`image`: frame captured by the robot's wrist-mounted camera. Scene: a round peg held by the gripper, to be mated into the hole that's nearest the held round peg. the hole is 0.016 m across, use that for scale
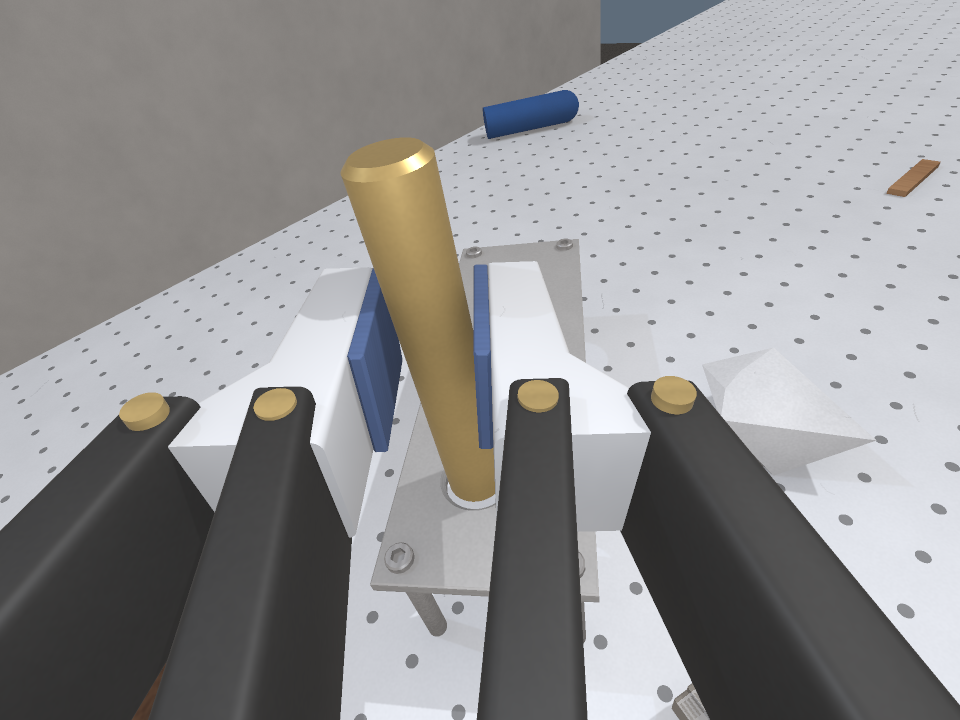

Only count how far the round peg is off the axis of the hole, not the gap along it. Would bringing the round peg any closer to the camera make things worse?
Yes

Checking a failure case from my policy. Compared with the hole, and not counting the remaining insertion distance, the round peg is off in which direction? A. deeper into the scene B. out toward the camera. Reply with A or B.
B

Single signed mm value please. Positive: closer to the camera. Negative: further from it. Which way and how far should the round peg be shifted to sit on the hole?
-1.1
